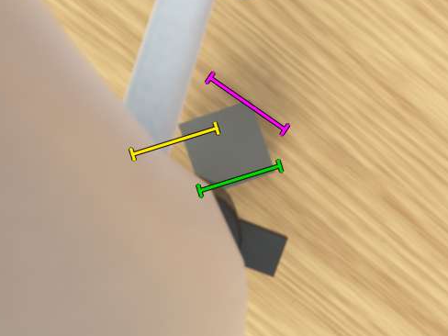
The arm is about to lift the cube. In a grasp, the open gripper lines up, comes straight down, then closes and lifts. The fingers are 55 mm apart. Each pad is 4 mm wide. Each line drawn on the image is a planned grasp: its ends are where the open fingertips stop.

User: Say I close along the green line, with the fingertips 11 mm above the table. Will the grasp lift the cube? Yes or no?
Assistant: Yes
